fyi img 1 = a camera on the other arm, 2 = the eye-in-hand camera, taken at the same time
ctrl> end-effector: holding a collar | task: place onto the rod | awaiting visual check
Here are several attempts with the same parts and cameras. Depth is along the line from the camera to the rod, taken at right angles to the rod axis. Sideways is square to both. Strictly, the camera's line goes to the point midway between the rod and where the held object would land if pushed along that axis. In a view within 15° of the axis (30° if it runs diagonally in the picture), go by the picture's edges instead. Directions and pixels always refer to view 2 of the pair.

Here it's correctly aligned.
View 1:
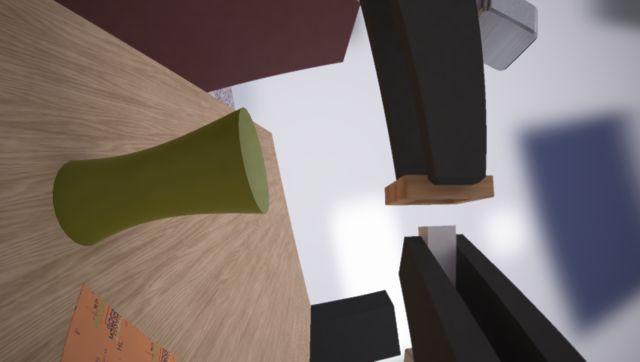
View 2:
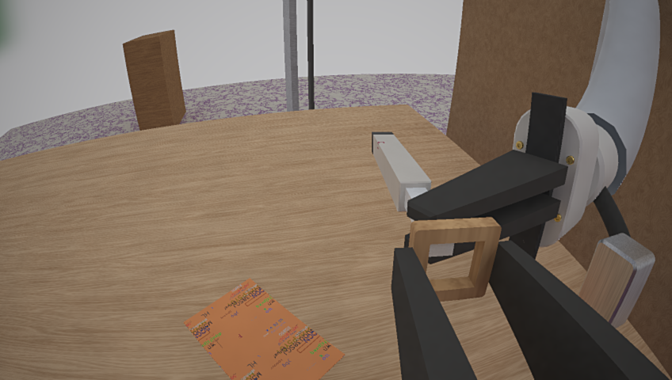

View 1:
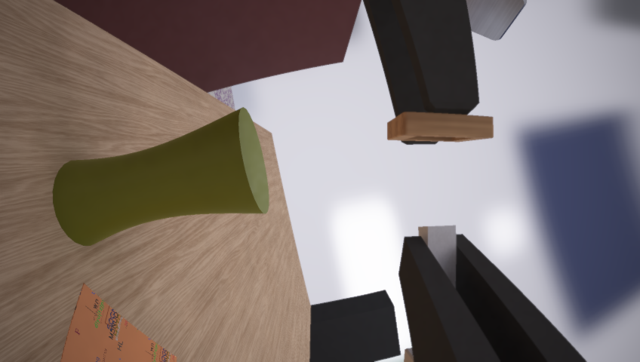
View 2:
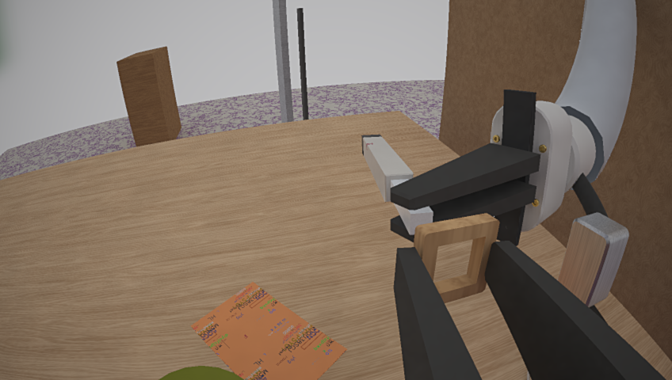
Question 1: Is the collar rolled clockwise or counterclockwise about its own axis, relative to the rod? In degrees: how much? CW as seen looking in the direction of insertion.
Clockwise, 2°
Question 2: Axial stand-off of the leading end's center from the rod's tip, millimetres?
27 mm
